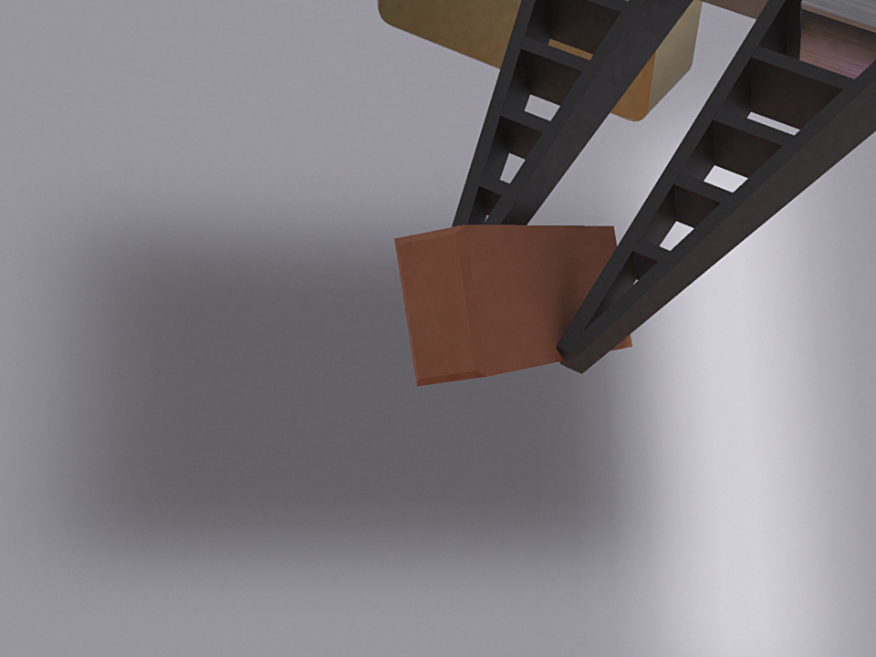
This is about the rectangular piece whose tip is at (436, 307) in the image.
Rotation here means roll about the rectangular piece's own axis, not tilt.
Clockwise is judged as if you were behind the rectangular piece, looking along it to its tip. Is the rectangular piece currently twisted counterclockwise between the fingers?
no

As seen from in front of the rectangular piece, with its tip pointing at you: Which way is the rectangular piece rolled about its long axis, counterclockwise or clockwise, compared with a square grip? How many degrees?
31° counterclockwise

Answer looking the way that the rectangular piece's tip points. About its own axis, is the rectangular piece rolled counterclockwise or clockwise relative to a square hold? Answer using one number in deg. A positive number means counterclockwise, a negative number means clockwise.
-31
